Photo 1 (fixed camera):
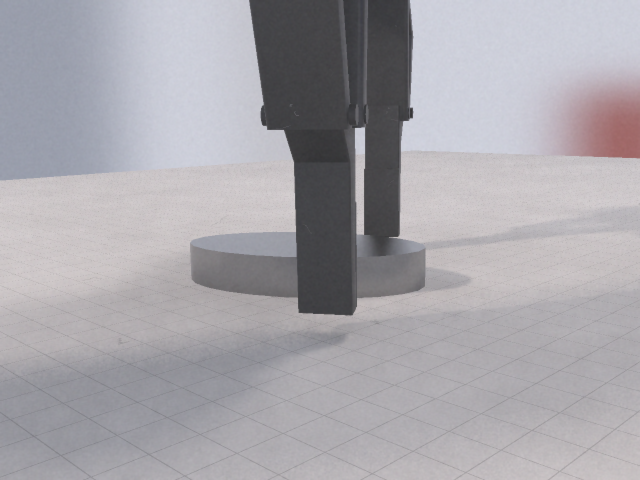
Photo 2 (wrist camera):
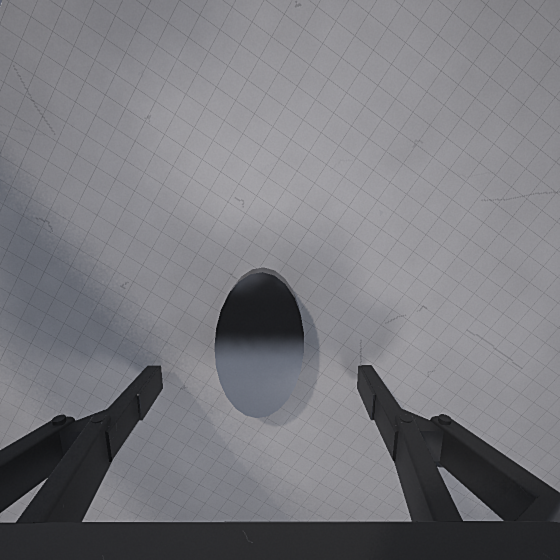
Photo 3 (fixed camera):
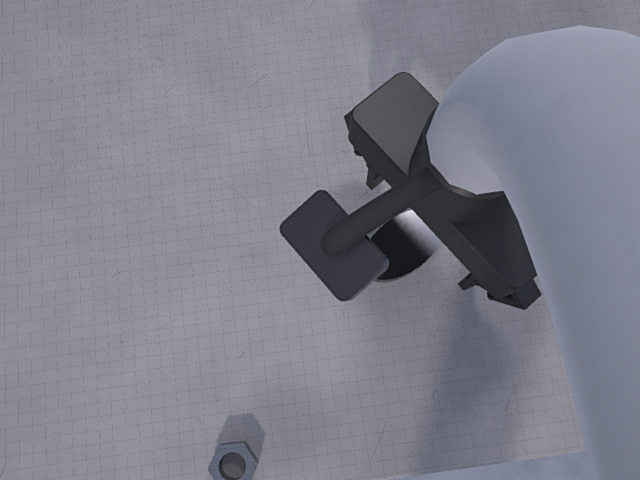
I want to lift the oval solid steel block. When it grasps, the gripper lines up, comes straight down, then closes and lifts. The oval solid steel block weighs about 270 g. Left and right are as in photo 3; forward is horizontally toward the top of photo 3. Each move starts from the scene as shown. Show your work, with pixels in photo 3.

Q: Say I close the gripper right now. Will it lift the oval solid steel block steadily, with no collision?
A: Open fingertips: (377, 185) and (463, 278)
Their height above the table: 0.6 cm
Way in: clear.
The fingers overlap it by 0.6 cm from their tips.
Width at the pads: 4.2 cm
Once gripped, the pads press on it about 15° from head-on.
Weight: about 270 g
Center of mass: (402, 245), 1.9 cm horizontally from the middle of where it's gripped
The pads can hold that.
Answer: Yes.

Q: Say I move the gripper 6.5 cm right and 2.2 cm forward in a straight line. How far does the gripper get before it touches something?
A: Path of the gripper's tip: (419, 231) to (495, 206)
Height above the table: 0.6 cm to 0.6 cm
Nothing is in the way.
Answer: All the way

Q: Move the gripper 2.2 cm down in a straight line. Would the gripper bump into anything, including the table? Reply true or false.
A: Path of the gripper's tip: (419, 231) to (415, 237)
Height above the table: 0.6 cm to -1.5 cm
After 0.7 cm, a finger hits the table at (370, 191).
Answer: true

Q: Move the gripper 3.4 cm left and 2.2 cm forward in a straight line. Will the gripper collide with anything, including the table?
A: Path of the gripper's tip: (419, 231) to (377, 206)
Height above the table: 0.6 cm to 0.6 cm
After 3.2 cm, a finger hits the oval solid steel block at (423, 263).
Answer: Yes.

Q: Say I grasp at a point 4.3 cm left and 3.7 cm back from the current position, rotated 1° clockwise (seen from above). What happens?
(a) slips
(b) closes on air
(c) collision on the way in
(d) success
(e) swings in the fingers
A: Open fingertips: (328, 226) and (411, 324)
Their height above the table: 0.6 cm
Way in: clear.
The fingers overlap it by 0.7 cm from their tips.
They meet a corner or a slope.
That's too steep for friction to hold.
Answer: a

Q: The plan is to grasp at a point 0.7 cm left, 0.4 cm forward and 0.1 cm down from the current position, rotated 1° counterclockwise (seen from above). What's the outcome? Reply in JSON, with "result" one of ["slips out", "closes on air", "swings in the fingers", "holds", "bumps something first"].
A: Open fingertips: (368, 182) and (455, 273)
Their height above the table: 0.5 cm
Way in: clear.
The fingers overlap it by 0.7 cm from their tips.
Width at the pads: 4.3 cm
Once gripped, the pads press on it about 15° from head-on.
Weight: about 270 g
Center of mass: (402, 245), 1.6 cm horizontally from the middle of where it's gripped
The pads can hold that.
Answer: {"result": "holds"}
